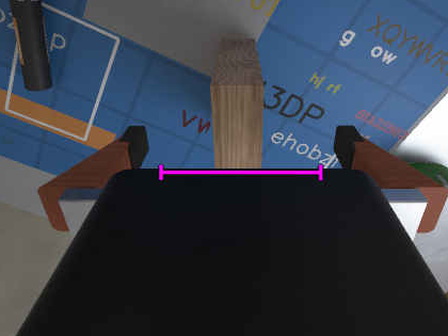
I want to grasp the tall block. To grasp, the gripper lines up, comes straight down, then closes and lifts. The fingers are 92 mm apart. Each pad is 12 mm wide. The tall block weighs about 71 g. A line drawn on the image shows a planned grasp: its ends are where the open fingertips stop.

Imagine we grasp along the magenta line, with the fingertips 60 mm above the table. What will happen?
It's held firmly, and lifts cleanly.
